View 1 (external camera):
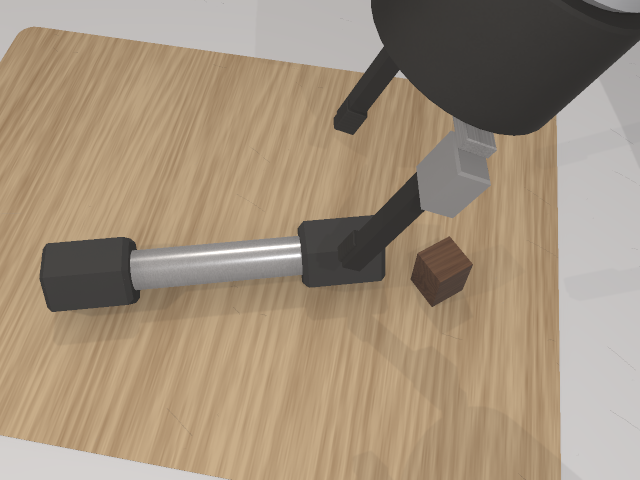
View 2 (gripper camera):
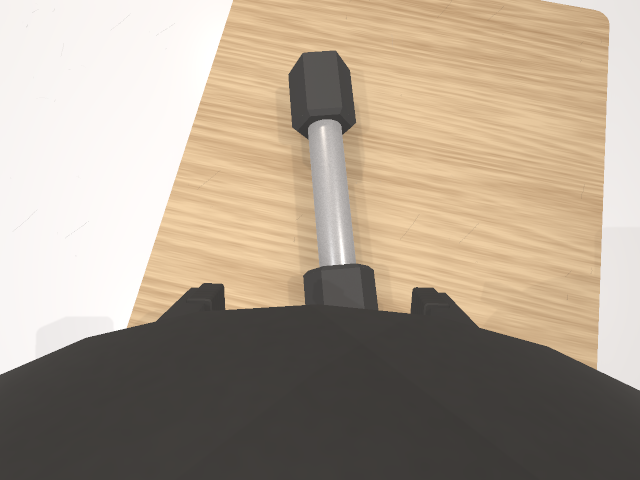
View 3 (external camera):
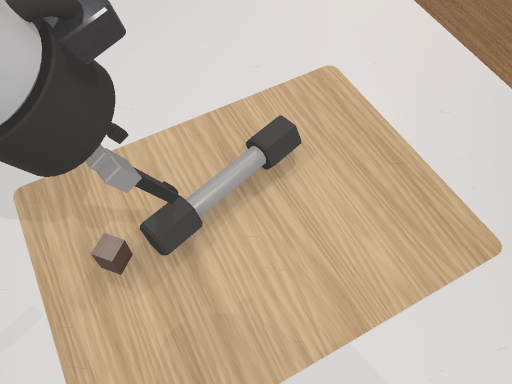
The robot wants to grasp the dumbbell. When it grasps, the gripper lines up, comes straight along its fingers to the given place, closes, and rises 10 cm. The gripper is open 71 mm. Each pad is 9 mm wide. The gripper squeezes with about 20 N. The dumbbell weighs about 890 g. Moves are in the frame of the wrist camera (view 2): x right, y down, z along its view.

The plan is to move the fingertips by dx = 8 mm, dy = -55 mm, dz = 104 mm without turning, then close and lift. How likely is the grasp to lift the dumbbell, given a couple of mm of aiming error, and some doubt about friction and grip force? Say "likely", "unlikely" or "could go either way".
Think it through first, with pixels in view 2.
Open fingertips: [280, 192] and [381, 194]
Their height above the table: 15 mm
Way in: clear.
The fingers overlap it by 20 mm from their tips.
Width at the pads: 24 mm
Once gripped, the pads press on it about 5° from head-on.
Weight: about 890 g
Center of mass: [331, 195]
The pads can hold that.
Answer: likely

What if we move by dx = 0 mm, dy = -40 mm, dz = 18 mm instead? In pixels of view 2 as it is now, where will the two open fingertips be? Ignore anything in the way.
[236, 198] and [399, 202]

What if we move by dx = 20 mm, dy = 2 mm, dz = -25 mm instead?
[266, 319] and [498, 323]
